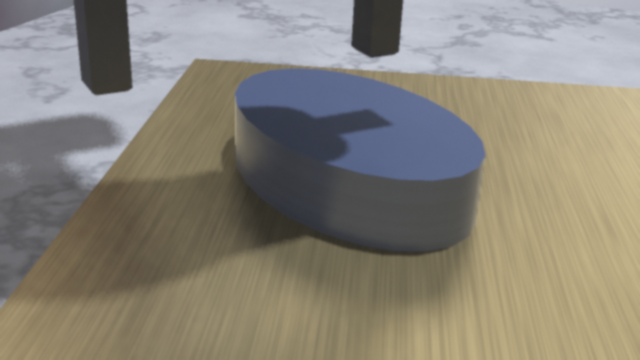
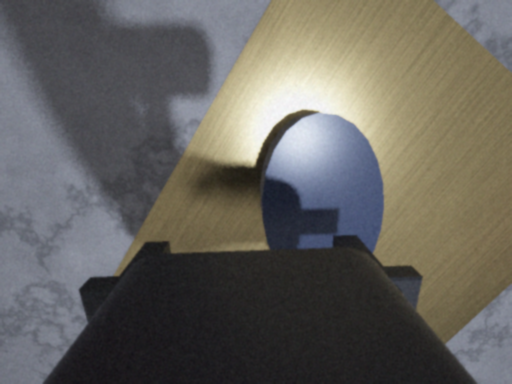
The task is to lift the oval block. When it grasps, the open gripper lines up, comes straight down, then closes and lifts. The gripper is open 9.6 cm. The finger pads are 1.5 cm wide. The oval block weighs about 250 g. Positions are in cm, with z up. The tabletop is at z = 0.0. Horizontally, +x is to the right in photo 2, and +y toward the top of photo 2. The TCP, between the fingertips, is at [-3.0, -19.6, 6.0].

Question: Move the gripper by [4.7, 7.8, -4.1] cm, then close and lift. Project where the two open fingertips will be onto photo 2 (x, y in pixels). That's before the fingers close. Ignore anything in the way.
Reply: [249, 113] and [393, 109]

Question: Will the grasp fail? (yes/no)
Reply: yes

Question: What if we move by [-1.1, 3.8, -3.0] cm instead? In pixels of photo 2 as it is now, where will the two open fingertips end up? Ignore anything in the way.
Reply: [161, 176] and [305, 172]

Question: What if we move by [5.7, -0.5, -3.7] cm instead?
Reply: [263, 229] and [391, 225]
